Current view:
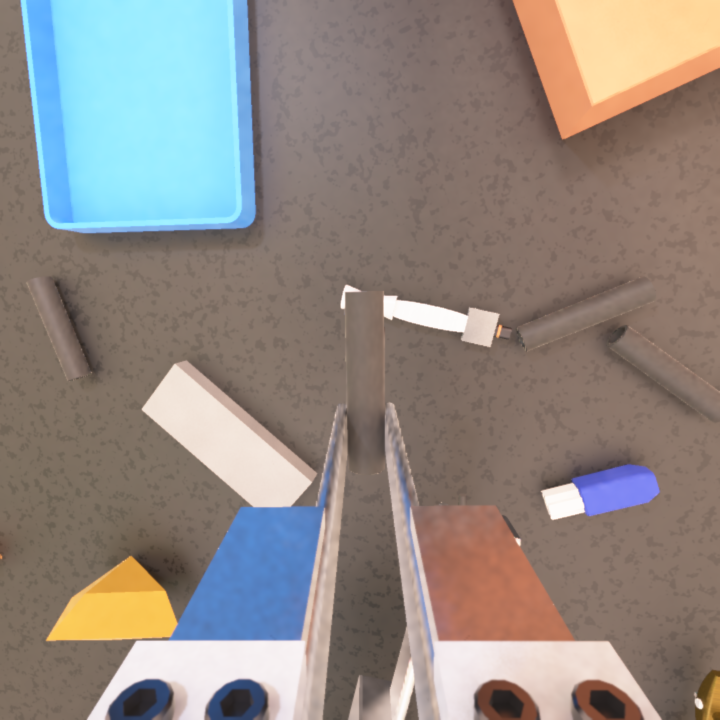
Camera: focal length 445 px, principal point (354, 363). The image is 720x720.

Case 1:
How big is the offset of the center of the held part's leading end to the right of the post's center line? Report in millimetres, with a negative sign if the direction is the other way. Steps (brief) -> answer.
Leading end at (366, 467), post at (462, 494)
Gap along the axis ≈ 8.4 mm
Pushed straight on, it lands at (366, 492)
Its miss has a component of 95.8 px left
Scale that way ≈ 3.16 px/mm
Offset = 95.8 / 3.16 = 30.3 mm
Answer: -30.3

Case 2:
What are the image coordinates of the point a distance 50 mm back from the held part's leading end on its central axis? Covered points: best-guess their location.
(364, 310)

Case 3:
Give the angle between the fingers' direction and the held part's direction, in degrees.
91°

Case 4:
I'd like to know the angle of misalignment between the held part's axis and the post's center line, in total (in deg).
0°

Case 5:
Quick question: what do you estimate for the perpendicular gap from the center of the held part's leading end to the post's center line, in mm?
30.3 mm
